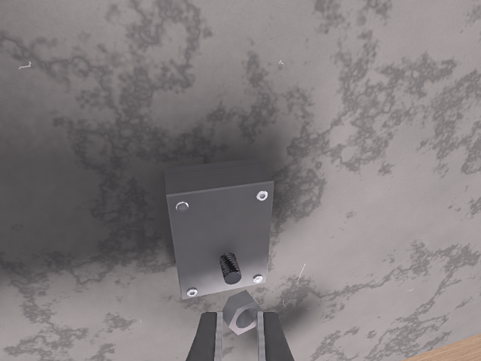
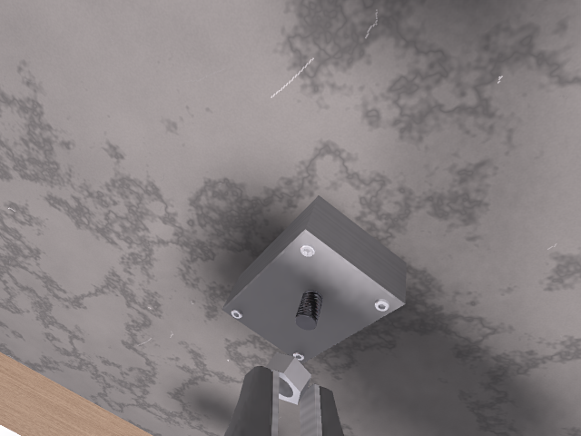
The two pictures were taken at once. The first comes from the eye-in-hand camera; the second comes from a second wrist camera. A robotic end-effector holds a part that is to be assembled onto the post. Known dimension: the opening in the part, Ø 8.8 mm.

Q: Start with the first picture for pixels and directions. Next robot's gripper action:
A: Swing the part's tail end 16° left and 5° away from the camera, pivoting on its leading end. Shift the part 1 mm right and 3 mm away from the camera. Then push it straight on.
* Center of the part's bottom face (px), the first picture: (237, 305)
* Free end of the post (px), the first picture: (233, 278)
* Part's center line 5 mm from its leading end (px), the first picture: (244, 314)
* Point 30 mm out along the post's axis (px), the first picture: (252, 345)
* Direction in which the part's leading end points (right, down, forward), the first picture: [-0.49, -0.34, 0.81]
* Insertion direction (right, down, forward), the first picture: [-0.24, -0.50, 0.83]
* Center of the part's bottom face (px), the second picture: (292, 369)
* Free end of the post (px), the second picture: (305, 323)
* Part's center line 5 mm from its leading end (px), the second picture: (284, 381)
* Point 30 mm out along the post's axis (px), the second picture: (280, 408)
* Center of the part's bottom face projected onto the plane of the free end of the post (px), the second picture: (304, 329)
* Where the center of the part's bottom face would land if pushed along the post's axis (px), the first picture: (228, 274)
